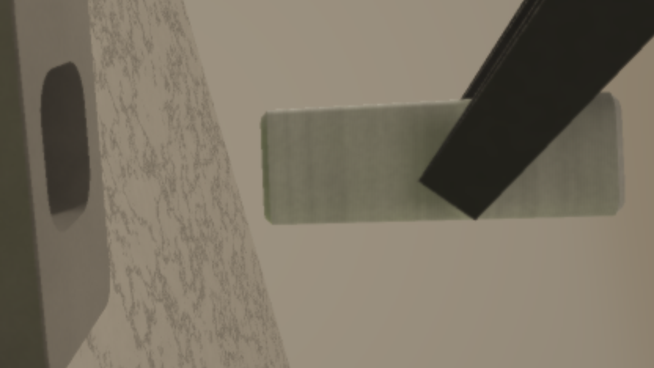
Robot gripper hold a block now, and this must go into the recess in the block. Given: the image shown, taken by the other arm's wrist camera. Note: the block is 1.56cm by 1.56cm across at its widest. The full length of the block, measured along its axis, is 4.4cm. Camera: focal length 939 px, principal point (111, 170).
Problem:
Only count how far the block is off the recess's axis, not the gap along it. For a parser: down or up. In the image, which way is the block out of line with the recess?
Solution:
down
